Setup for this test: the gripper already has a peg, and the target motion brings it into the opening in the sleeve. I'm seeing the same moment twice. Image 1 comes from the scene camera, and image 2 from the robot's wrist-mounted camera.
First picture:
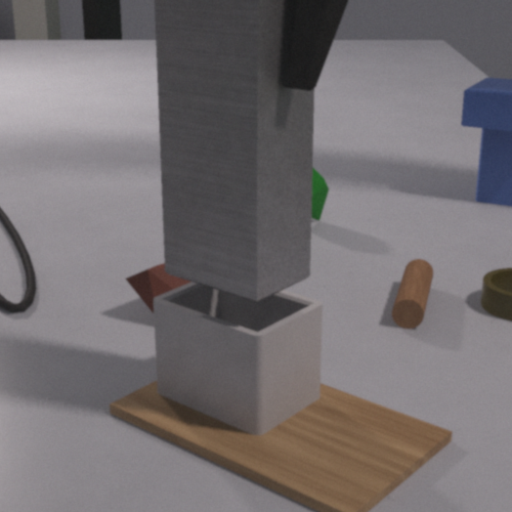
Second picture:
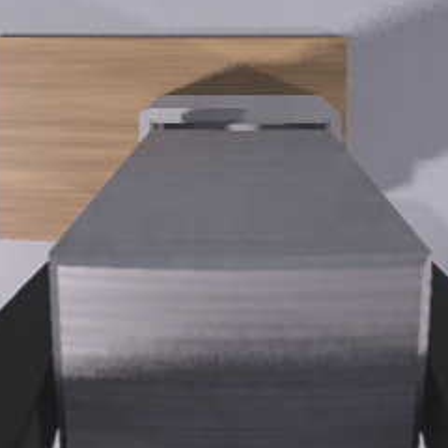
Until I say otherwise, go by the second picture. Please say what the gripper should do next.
It's lined up and straight, so push it straight in.
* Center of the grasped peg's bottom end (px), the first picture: x=237, y=277
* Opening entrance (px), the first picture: x=237, y=300
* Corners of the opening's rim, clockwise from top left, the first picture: x=165, y=298, x=220, y=275, x=310, y=303, x=257, y=330
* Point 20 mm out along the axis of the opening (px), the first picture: x=236, y=246
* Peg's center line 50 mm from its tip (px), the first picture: x=235, y=131
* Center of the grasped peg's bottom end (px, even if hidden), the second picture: x=239, y=189
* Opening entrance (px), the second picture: x=239, y=182
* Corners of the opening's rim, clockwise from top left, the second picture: x=154, y=123, x=325, y=123, x=324, y=239, x=155, y=239
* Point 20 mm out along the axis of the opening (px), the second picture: x=239, y=200
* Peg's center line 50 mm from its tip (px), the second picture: x=239, y=247
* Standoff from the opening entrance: 8.8 mm
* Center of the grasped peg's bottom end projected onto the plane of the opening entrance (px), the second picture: x=239, y=182
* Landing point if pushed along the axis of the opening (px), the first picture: x=237, y=301
